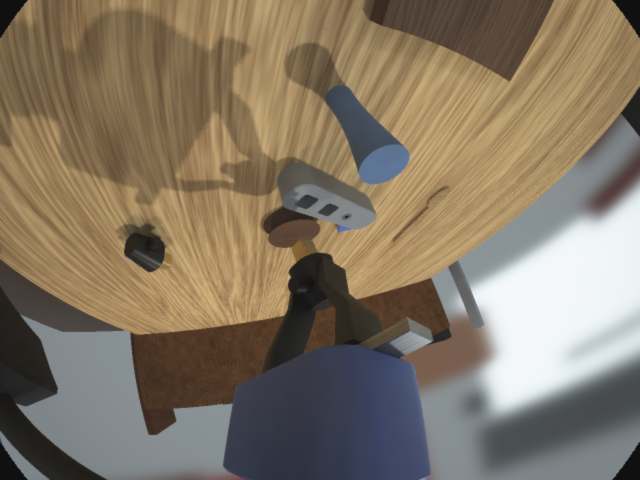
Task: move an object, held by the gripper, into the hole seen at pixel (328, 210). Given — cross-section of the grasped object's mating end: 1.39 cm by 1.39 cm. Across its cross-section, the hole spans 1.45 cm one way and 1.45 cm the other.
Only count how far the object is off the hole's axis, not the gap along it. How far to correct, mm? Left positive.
-29 mm

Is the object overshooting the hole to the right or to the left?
left

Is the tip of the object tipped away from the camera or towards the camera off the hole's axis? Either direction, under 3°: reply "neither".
away

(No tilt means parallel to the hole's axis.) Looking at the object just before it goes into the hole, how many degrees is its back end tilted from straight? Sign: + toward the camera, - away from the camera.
+5°

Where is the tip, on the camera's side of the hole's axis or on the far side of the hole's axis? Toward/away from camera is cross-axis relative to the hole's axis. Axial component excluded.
camera's side

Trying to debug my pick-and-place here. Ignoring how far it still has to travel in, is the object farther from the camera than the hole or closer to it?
Closer

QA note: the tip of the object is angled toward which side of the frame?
Left

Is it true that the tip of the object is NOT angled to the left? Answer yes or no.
no

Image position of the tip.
(302, 244)

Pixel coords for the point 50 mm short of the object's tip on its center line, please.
(327, 303)

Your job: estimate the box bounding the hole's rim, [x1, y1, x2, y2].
[316, 203, 339, 216]

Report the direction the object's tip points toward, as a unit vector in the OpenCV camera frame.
[-0.37, -0.78, 0.51]

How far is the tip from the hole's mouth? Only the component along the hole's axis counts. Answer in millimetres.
26 mm

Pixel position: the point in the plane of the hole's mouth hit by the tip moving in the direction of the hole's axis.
(294, 217)
